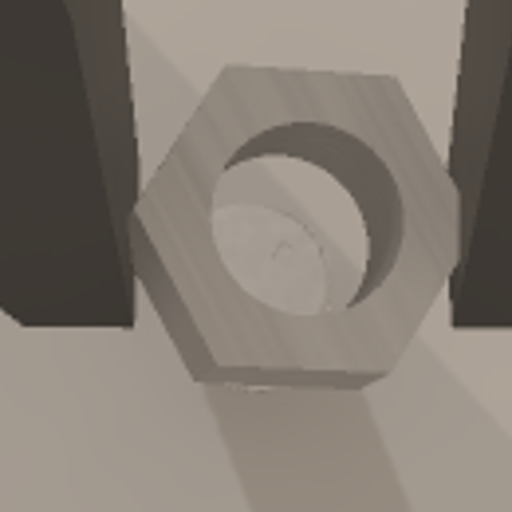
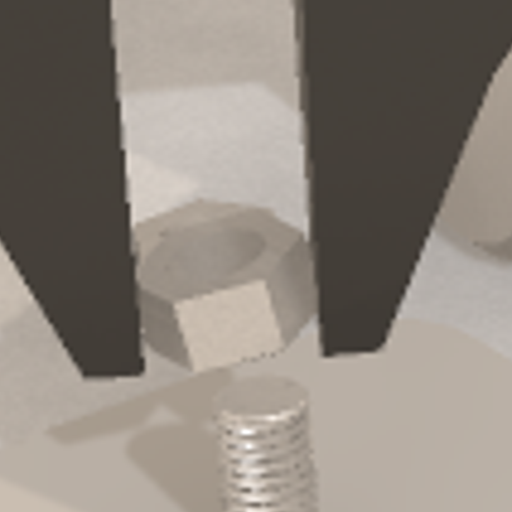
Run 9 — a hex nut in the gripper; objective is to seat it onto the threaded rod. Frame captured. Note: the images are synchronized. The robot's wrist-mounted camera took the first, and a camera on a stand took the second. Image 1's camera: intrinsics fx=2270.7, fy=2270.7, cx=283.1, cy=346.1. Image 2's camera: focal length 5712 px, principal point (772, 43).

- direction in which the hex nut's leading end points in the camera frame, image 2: [0.23, 0.87, 0.43]
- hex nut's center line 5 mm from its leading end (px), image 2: (221, 274)
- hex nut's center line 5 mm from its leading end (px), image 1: (300, 226)
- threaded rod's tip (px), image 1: (249, 280)
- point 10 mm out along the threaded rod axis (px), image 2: (251, 286)
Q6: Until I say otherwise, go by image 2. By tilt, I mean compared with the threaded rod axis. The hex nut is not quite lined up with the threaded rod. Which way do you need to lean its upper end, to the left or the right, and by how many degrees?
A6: To the right, 11°
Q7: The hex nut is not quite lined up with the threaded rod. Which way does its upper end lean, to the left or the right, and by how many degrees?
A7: To the left, 11°
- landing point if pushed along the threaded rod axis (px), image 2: (244, 400)
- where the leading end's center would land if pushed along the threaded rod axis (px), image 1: (279, 270)
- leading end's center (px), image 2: (237, 327)
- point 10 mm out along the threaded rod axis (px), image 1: (245, 243)
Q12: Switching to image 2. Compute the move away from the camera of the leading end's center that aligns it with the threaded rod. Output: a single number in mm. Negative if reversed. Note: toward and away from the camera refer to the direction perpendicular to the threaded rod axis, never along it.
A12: 1
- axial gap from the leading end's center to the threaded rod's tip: 7 mm
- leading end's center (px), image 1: (278, 245)
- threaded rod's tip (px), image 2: (261, 396)
